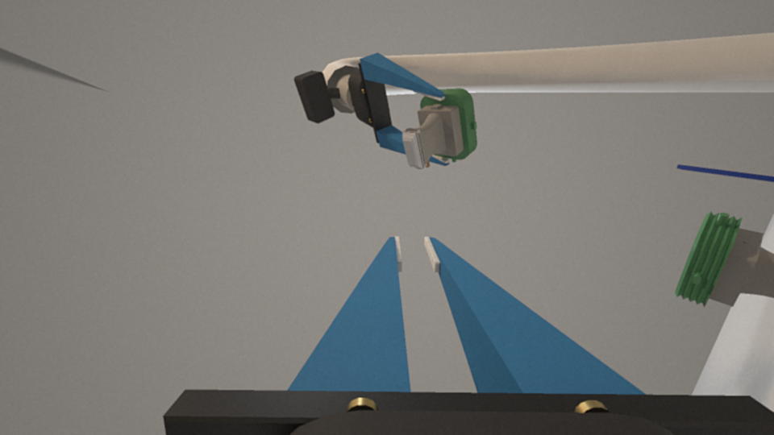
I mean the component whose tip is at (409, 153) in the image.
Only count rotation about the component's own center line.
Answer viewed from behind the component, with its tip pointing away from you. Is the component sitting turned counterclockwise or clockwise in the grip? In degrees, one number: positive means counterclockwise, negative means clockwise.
-6

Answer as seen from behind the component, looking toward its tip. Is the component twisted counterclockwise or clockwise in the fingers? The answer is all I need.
clockwise

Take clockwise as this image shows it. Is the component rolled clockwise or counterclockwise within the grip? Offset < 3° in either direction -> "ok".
counterclockwise
